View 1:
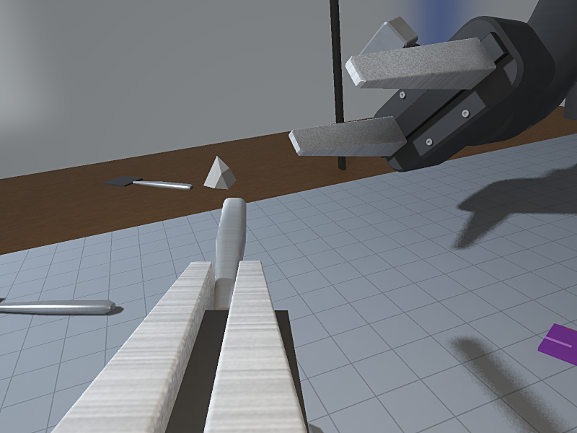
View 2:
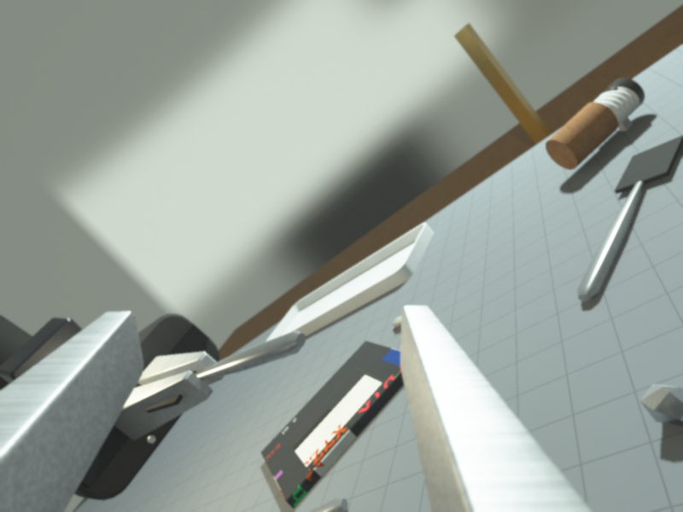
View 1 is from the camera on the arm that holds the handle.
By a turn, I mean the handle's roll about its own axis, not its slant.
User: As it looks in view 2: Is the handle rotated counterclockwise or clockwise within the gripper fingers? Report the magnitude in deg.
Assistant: 4.1° counterclockwise
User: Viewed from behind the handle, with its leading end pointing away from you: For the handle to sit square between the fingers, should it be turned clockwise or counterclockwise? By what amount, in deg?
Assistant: 4.1° counterclockwise
